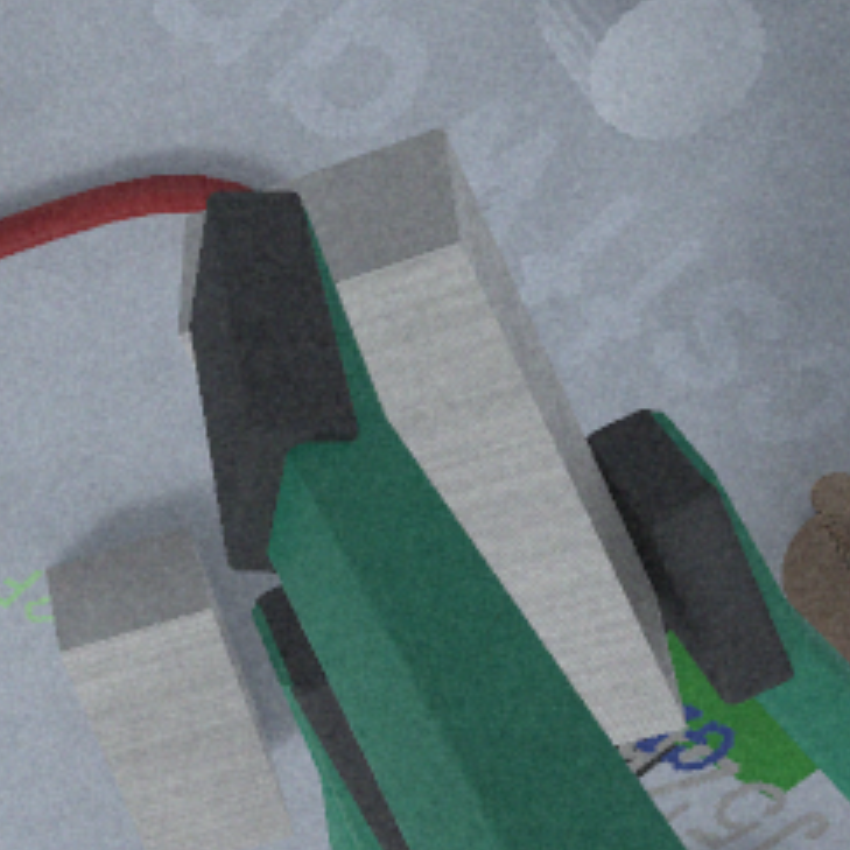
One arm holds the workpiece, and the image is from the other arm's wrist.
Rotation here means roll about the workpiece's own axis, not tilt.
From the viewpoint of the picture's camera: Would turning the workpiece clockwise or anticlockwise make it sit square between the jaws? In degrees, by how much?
anticlockwise, 16°

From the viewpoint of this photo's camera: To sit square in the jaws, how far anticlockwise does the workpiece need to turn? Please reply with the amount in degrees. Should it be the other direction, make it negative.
16

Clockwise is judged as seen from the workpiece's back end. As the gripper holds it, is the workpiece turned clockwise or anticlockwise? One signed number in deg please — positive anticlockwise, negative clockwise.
16
